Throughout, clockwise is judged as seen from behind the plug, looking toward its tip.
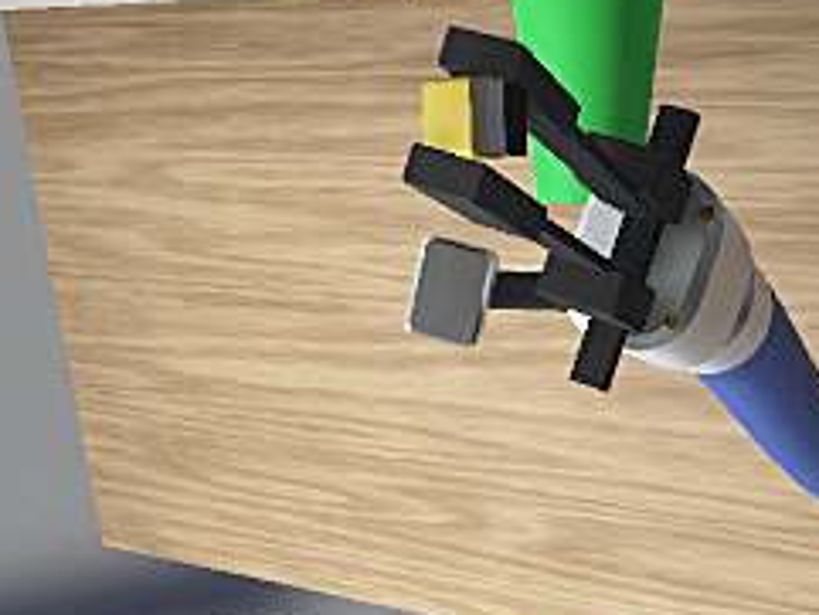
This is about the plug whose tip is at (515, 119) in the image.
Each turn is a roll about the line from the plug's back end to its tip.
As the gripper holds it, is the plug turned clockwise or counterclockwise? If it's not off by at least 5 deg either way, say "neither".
clockwise
